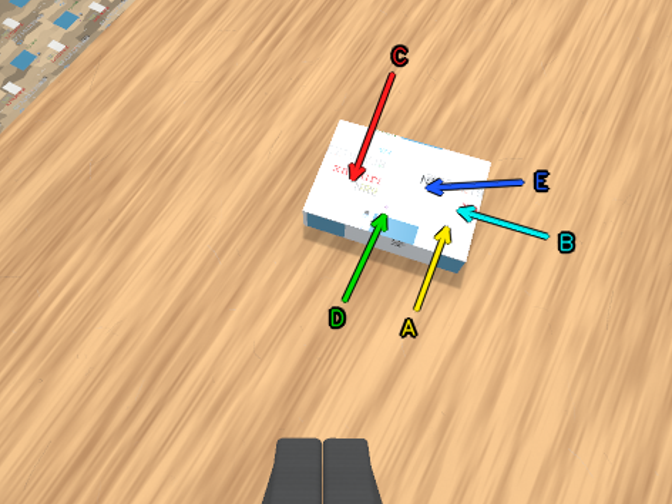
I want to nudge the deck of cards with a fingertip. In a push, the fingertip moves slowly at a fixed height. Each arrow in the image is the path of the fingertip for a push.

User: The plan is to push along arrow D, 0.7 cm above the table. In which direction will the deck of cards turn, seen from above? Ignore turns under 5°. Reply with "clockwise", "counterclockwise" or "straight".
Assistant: straight
